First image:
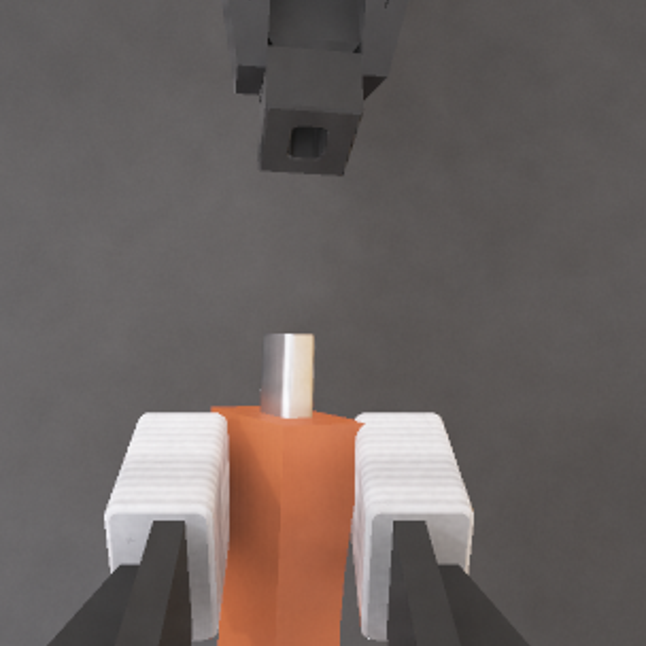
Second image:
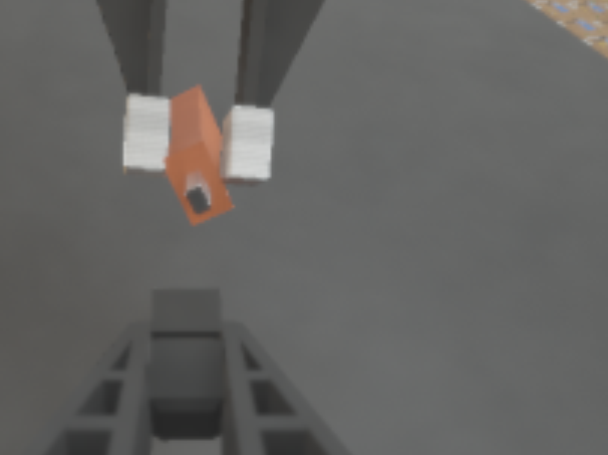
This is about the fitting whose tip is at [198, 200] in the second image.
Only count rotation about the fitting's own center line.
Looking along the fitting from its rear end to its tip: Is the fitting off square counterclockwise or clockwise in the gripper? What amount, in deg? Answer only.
clockwise, 31°
